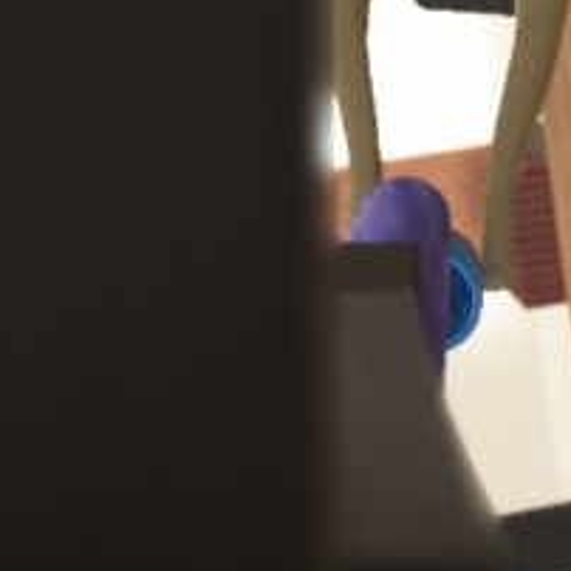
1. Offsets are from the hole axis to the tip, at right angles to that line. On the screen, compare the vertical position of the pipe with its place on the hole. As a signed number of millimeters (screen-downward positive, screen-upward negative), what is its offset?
-17 mm
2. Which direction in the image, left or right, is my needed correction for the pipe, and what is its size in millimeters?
Right, 4 mm
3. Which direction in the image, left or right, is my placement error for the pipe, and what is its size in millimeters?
Left, 4 mm
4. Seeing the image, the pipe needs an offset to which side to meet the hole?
The right
